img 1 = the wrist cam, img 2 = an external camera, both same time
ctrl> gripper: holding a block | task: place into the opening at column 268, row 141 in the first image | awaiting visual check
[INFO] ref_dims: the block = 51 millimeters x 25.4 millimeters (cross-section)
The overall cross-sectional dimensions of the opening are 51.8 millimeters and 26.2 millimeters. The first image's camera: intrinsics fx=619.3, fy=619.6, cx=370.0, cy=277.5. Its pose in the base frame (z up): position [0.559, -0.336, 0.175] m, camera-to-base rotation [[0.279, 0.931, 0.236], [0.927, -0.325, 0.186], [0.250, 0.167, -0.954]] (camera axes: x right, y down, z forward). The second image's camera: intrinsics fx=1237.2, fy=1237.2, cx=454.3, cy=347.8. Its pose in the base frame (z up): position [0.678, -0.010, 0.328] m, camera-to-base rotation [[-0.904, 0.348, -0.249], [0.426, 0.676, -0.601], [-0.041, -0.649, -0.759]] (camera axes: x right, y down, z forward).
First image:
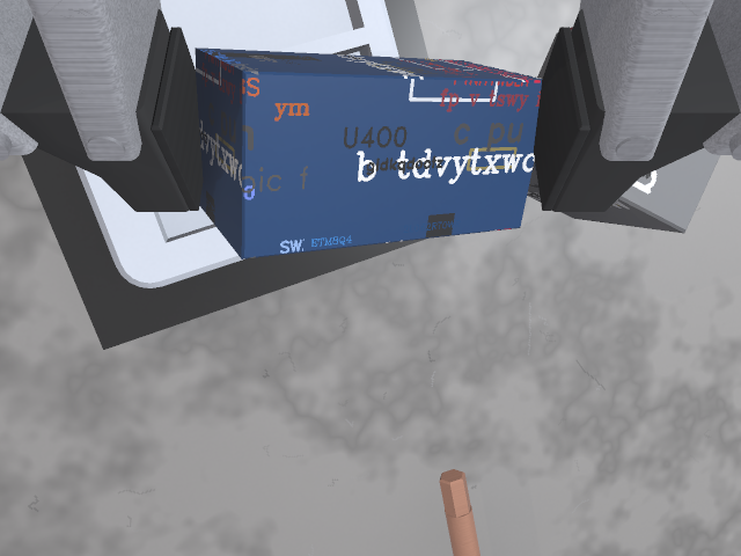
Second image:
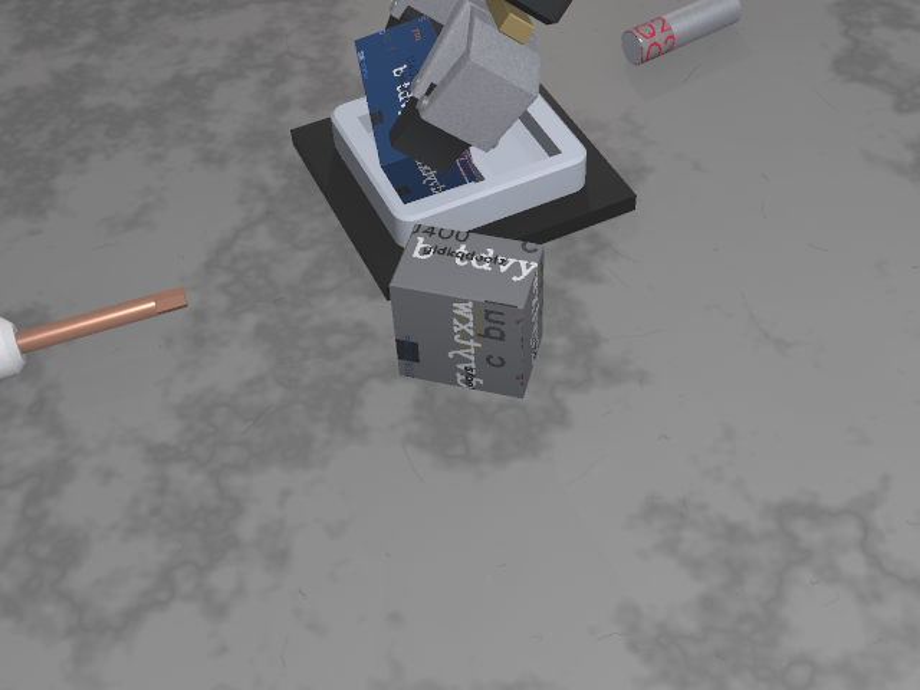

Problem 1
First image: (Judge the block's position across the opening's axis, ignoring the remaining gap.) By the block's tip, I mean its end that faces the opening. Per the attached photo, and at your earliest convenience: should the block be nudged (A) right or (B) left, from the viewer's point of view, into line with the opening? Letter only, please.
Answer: B

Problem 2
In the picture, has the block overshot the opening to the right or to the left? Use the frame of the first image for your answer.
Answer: It has overshot to the right.

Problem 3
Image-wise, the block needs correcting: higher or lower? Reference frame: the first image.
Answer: Lower

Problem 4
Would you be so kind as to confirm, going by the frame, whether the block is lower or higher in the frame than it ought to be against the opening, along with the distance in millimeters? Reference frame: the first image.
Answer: Higher, 1.9 mm

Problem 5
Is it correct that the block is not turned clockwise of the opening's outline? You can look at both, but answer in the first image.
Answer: No

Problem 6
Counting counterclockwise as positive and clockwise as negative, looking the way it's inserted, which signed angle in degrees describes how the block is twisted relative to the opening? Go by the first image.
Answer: -16°

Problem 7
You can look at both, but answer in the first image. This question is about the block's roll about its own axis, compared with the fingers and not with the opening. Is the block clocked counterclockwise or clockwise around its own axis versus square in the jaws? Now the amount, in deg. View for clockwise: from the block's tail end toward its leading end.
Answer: 6° clockwise

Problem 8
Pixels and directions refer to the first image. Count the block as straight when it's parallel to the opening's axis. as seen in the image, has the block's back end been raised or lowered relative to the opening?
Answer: it's been lowered.

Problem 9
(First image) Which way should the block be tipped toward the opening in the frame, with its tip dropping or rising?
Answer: dropping

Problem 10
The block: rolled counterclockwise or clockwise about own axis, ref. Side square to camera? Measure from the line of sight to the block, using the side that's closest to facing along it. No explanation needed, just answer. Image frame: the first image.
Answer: counterclockwise

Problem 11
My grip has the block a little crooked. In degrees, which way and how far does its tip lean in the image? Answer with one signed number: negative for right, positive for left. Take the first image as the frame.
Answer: 14°

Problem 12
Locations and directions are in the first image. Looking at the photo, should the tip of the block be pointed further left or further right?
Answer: It should be pointed further right.
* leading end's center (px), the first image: (338, 128)
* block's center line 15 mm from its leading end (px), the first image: (377, 148)
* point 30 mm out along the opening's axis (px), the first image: (286, 133)
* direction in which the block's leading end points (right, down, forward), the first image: [-0.47, -0.41, 0.78]
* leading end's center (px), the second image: (426, 130)
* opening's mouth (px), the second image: (419, 147)
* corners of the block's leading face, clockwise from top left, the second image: (378, 83), (447, 59), (477, 180), (404, 205)
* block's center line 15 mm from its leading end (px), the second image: (413, 105)
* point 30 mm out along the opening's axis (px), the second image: (413, 77)
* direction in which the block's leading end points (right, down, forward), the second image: [0.27, 0.39, 0.88]
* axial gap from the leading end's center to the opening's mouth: 16.3 mm
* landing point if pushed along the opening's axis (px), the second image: (429, 167)
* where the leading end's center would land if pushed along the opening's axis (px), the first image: (322, 133)

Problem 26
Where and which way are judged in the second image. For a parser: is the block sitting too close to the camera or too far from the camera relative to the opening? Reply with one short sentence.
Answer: It is too close to the camera.

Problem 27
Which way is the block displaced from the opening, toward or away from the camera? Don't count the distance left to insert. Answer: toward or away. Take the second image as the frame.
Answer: toward

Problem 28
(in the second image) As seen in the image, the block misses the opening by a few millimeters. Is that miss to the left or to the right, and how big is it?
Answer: To the right, 2.8 mm

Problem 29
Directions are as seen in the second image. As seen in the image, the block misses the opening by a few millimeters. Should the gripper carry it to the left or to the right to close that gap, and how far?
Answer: To the left, 2.8 mm
